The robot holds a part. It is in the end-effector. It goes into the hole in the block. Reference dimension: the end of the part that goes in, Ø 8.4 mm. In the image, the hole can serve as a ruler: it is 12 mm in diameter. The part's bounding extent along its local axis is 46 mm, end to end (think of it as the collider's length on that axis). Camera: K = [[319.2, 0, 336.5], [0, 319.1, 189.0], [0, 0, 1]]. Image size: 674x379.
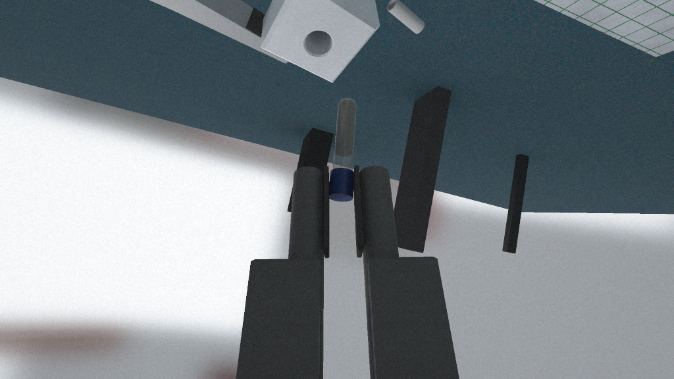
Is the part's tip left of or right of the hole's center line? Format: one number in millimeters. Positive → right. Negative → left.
11.1

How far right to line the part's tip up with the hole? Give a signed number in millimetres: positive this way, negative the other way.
-11.1

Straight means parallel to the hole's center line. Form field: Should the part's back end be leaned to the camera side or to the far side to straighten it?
The back end should be leaned 9° to the camera side.

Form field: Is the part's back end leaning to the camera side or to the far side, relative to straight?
The back end leans 9° to the far side.

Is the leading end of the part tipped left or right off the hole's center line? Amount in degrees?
Right, 8°

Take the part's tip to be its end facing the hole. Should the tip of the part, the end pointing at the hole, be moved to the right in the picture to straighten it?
No

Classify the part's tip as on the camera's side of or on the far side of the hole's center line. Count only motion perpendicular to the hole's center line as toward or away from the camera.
Far side

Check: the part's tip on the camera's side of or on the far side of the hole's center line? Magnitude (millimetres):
Far side, 18.1 mm

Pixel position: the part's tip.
[347, 102]

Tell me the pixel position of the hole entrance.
[318, 44]

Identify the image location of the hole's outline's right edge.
[332, 43]

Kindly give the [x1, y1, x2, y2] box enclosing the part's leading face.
[339, 97, 355, 107]

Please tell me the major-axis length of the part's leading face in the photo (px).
16 px

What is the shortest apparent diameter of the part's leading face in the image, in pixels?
10 px

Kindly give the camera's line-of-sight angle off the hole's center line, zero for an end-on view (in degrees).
36°

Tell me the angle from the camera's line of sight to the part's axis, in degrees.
54°

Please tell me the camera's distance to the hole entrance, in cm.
15.4 cm

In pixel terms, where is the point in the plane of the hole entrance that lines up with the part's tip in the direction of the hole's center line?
[345, 75]

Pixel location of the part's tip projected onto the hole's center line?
[319, 72]
